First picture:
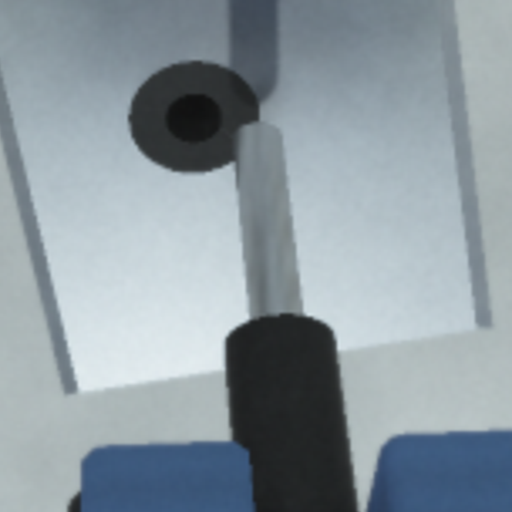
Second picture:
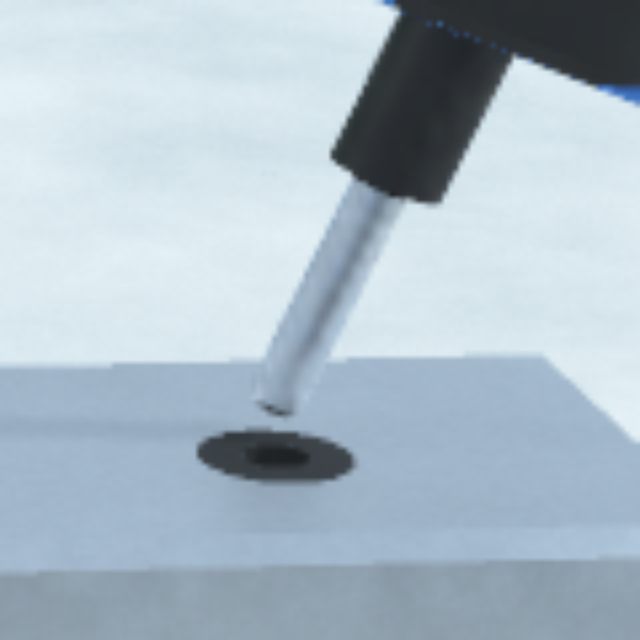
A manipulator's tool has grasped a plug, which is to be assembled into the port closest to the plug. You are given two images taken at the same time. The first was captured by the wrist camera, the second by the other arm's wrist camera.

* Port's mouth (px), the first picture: (194, 118)
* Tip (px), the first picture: (256, 131)
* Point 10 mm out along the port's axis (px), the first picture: (201, 193)
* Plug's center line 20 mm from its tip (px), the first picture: (282, 368)
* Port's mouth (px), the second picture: (275, 456)
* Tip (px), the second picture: (271, 408)
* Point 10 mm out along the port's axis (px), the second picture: (285, 318)
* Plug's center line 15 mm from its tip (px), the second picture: (365, 217)
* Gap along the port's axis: 1.9 mm
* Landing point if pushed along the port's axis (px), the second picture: (269, 433)
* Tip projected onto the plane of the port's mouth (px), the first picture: (254, 118)

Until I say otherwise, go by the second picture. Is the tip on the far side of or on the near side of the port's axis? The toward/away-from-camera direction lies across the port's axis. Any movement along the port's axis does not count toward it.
Far side

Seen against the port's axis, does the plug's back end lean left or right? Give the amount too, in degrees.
21° right

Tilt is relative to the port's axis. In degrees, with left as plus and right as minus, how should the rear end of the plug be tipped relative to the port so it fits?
+21°

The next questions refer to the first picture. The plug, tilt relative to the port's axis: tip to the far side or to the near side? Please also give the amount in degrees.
21° to the near side
